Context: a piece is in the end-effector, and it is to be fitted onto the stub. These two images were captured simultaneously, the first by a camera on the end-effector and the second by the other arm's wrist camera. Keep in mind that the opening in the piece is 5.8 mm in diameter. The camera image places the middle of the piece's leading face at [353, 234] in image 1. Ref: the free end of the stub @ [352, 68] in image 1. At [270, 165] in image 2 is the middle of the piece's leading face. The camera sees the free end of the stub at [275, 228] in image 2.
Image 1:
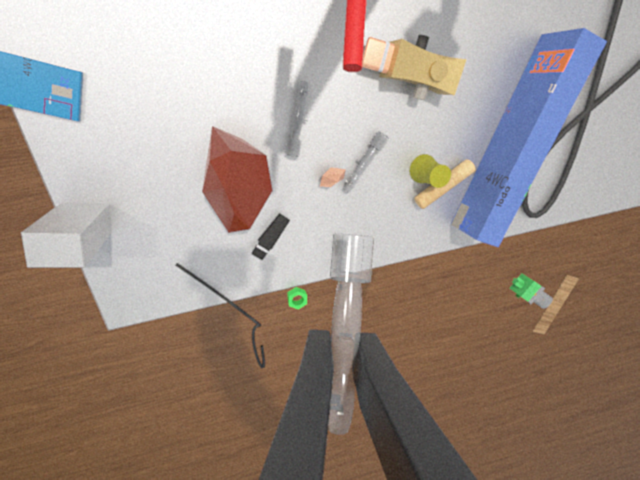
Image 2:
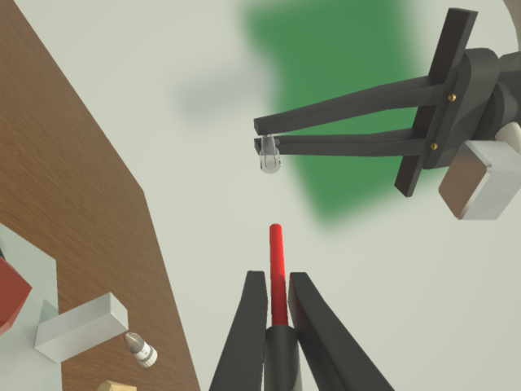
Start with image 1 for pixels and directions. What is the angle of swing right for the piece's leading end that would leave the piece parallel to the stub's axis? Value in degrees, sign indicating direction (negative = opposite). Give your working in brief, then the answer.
Leading end at [353, 234]
50 mm back along its center line: [338, 418]
If it were straight, that would be at [341, 422]
The difference has a component of 2.9 px left
At about 3.74 px/mm, that's 2.9 / 3.74 = 0.8 mm
Its back end leans asin(0.8 / 50) = 1° that way, so its leading end points right
=> -1
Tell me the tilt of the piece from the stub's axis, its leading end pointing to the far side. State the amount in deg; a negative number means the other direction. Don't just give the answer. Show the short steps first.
If it were straight, the piece would be seen about 87° from end-on
It's seen about 90° from end-on
Its back end leans 90 - 87 = 3° to the far side, so its leading end points to the near side
=> -3
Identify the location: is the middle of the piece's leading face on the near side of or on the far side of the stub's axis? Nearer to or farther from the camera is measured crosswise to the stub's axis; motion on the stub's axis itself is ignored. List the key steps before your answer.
Image 1: leading end at [353, 234], stub at [352, 68]
Image 2: leading end at [270, 165], stub at [275, 228]
Let g be the gap along the axis, d the offset away from image 1's camera, and s the offset to the right in image 1
s ≈ 3.2 mm
In image 1 it looks 40.8 mm out along the axis: 0.9 g + 0.43 d - 0.01 s = 40.8
In image 2 it looks -1.0 mm across the axis (right is positive): -0.99 d + 0.17 s = -1.0
Solving: g = 44.6 mm, d = 1.6 mm
=> far side
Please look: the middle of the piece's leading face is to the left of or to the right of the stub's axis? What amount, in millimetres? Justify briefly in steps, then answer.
Leading end at [353, 234], stub at [352, 68]
Gap along the axis ≈ 44.5 mm
Pushed straight on, it lands at [364, 71]
Its miss has a component of 12.1 px right
Scale that way ≈ 3.72 px/mm
Offset = 12.1 / 3.72 = 3.3 mm
=> right, 3.3 mm
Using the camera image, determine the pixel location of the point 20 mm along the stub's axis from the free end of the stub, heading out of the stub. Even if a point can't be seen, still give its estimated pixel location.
[347, 142]
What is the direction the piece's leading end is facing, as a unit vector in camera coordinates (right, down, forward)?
[0.08, -1.00, -0.02]
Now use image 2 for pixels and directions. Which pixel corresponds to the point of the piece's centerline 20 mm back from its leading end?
[268, 147]
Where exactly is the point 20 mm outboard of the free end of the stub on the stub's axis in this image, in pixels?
[274, 199]
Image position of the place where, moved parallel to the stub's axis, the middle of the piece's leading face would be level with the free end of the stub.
[272, 222]
